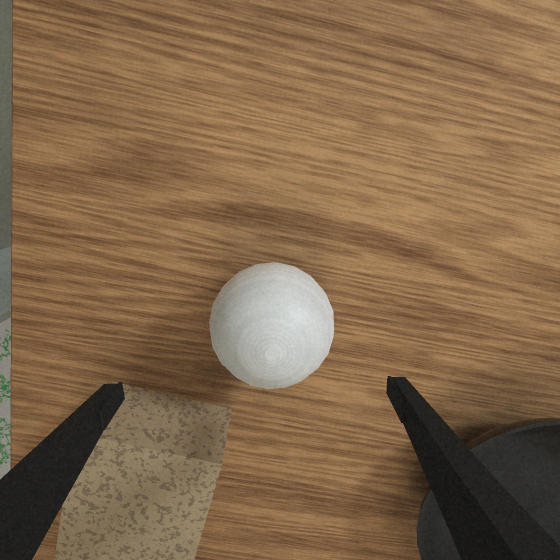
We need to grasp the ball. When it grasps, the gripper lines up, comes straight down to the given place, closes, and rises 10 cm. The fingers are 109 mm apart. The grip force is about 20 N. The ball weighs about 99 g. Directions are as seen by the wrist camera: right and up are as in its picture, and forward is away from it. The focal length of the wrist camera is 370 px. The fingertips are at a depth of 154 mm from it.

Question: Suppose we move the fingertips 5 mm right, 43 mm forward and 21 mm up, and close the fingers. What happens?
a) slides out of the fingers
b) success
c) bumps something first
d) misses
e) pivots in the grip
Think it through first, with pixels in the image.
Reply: Open fingertips: (167, 326) and (371, 322)
Their height above the table: 41 mm
Way in: clear.
The fingers overlap it by 27 mm from their tips.
Width at the pads: 65 mm
Once gripped, the pads press on it about 10° from head-on.
Weight: about 99 g
Center of mass: (272, 324), 4 mm horizontally from the middle of where it's gripped
The pads can hold that.
Answer: b
